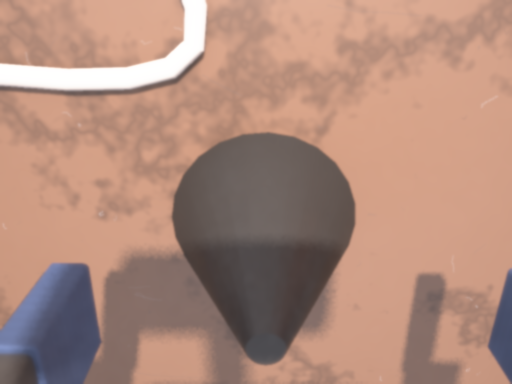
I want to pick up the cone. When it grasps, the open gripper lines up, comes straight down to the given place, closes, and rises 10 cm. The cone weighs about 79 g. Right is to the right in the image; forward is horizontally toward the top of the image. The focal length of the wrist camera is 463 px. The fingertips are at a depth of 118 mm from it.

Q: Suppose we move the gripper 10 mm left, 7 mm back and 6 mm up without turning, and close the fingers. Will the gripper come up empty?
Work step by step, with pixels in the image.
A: Open fingertips: (52, 341) and (462, 345)
Their height above the table: 60 mm
Way in: clear.
The fingers overlap it by 6 mm from their tips.
Width at the pads: 12 mm
Once gripped, the pads press on it about 25° from head-on.
Weight: about 79 g
Center of mass: (264, 247), 0 mm horizontally from the middle of where it's gripped
The pads can hold that.
Answer: No

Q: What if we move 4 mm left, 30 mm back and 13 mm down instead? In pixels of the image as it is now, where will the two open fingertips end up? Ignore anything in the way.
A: (111, 359) and (444, 362)

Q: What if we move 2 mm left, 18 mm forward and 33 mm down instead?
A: (114, 187) and (450, 190)

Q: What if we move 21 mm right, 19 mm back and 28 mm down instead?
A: (195, 297) and (508, 300)

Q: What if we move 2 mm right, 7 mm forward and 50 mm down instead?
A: (145, 198) and (438, 201)
